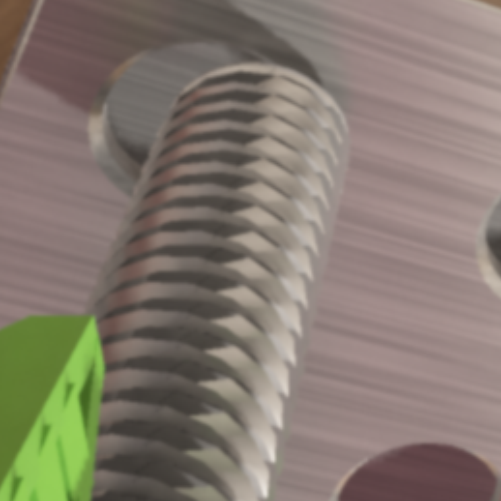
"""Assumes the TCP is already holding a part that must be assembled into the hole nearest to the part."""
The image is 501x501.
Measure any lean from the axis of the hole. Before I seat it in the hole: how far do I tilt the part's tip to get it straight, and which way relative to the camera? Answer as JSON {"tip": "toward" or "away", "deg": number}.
{"tip": "away", "deg": 2}

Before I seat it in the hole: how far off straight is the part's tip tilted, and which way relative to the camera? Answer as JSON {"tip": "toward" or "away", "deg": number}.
{"tip": "toward", "deg": 2}

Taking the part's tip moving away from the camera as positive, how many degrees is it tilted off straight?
-2°

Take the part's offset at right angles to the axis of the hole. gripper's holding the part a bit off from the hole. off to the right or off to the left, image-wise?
to the right

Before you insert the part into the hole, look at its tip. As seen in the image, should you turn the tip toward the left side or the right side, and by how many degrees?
The left side, 8 degrees

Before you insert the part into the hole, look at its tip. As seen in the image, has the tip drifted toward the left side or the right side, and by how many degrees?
The right side, 8 degrees

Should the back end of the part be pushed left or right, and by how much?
Right, 8°
